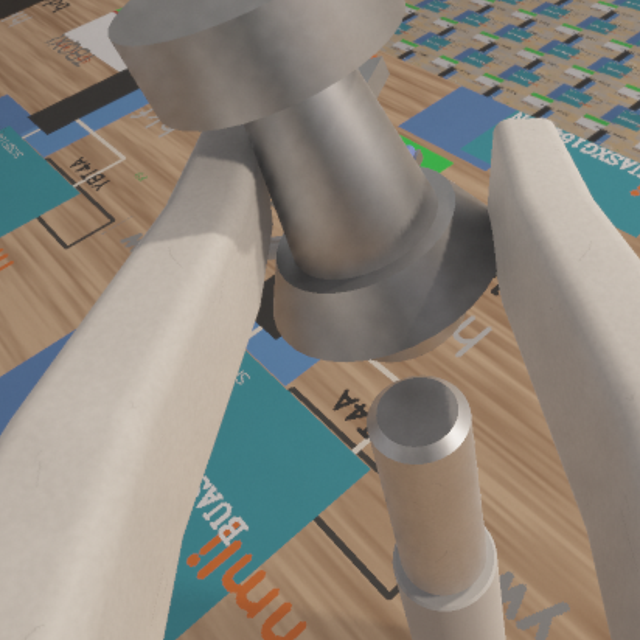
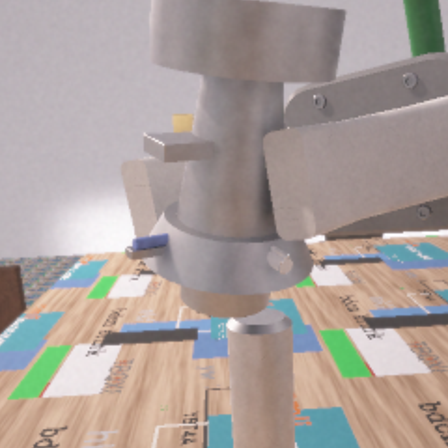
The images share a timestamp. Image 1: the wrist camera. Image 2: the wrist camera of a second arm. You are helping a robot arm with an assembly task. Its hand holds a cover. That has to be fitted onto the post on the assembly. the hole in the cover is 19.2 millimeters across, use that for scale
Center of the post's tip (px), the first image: (417, 410)
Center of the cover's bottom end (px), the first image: (408, 313)
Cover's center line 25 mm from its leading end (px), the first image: (356, 208)
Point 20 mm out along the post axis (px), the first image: (403, 334)
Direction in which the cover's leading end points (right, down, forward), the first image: [0.36, 0.77, 0.53]
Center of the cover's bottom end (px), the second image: (224, 296)
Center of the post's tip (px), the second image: (259, 316)
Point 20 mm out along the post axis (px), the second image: (256, 245)
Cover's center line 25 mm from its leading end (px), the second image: (232, 202)
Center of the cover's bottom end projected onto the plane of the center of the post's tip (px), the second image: (226, 331)
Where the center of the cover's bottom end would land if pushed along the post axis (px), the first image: (414, 348)

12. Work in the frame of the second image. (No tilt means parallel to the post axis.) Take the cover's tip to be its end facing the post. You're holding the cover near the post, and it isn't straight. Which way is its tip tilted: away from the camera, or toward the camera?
away

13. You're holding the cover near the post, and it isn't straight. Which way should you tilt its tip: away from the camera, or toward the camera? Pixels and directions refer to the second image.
toward

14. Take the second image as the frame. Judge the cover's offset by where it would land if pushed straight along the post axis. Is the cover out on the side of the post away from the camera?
No

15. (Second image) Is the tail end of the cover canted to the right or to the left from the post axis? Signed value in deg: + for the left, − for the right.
-7.3

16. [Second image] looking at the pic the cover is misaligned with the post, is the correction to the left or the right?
to the right
